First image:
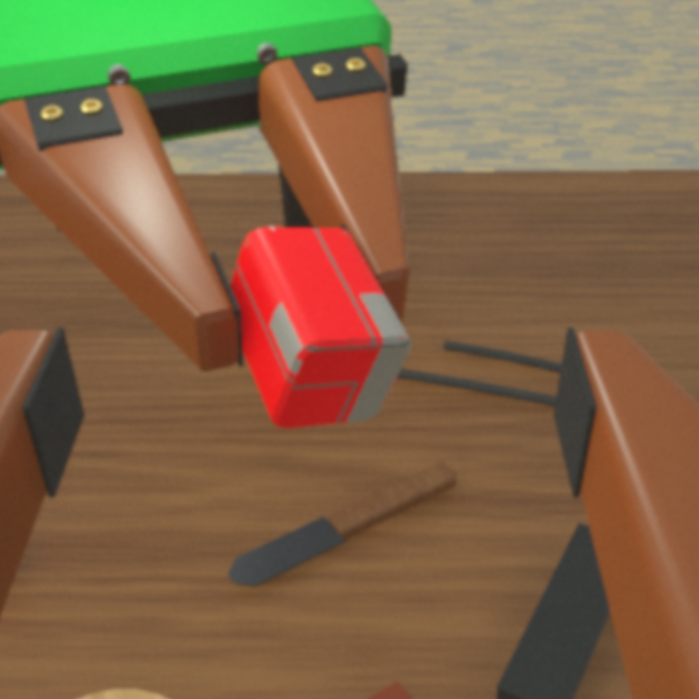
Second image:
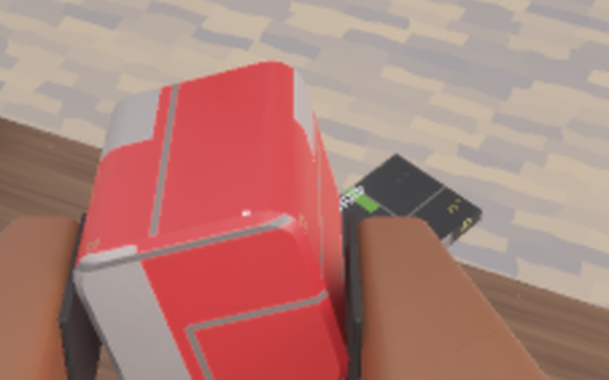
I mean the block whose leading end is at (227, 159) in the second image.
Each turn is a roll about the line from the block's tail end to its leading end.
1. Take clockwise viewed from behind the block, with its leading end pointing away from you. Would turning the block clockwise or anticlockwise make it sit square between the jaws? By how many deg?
Clockwise, 15.6°
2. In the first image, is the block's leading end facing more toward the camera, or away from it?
Toward
